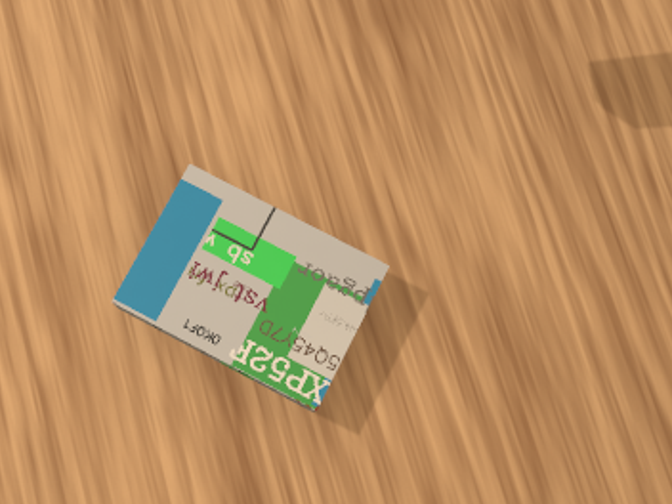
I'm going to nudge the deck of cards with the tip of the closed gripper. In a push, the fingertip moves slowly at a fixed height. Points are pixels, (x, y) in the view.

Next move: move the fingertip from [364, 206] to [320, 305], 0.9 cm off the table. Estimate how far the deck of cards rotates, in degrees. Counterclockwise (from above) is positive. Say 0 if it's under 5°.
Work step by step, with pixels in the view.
In the view, it goes mostly down.
The center of mass is at [250, 287].
The push's line passes right of the center of mass.
Pushing down, right of the center of mass, turns it clockwise.
Answer: -29
